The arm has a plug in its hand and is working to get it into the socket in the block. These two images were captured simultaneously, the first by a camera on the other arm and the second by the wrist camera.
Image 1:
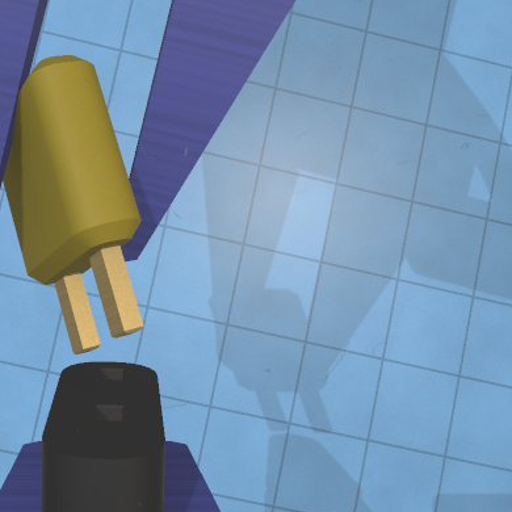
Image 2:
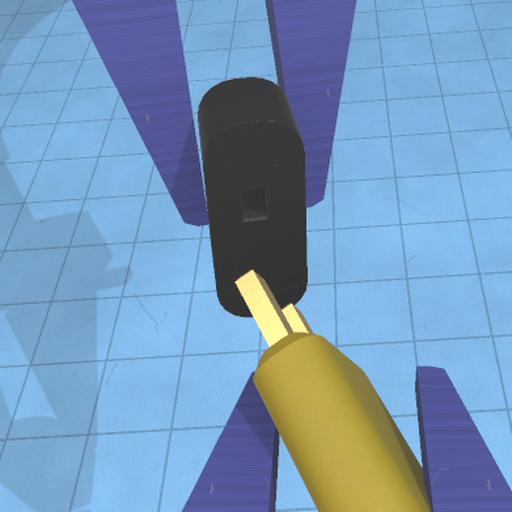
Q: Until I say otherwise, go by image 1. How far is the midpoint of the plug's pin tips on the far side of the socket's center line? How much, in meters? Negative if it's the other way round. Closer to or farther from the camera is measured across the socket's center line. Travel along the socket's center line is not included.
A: 0.0066
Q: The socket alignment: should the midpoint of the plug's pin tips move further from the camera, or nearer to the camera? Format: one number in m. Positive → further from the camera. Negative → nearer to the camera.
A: -0.0066
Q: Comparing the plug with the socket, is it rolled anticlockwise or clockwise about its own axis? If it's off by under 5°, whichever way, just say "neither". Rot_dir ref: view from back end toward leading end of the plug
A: anticlockwise
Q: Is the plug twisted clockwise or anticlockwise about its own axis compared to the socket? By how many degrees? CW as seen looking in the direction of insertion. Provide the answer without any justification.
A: anticlockwise, 26°
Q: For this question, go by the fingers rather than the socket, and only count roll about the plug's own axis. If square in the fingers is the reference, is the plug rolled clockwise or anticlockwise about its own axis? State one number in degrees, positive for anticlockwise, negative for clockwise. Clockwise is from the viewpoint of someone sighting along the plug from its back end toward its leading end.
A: 18
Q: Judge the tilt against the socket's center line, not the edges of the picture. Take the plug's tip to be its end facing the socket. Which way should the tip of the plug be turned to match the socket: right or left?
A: Left
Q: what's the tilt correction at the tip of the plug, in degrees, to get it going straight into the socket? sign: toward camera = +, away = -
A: -18°
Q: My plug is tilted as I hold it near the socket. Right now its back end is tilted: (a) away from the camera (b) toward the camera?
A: a
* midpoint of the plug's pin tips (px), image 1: (106, 343)
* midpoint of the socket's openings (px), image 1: (110, 391)
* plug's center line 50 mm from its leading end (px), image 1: (41, 112)
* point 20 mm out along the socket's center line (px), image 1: (113, 286)
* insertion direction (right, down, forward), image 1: [-0.02, 1.00, 0.07]
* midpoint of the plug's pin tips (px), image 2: (269, 295)
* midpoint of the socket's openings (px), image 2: (257, 248)
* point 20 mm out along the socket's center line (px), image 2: (271, 317)
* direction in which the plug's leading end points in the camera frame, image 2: [-0.49, -0.66, 0.56]
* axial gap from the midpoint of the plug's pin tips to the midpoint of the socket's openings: 0.0075 m
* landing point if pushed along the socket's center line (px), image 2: (264, 271)
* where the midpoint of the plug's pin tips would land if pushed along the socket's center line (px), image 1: (105, 380)
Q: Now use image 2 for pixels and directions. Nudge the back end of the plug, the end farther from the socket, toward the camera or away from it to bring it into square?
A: Toward the camera
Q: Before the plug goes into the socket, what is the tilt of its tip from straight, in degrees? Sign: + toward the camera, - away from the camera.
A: +19°
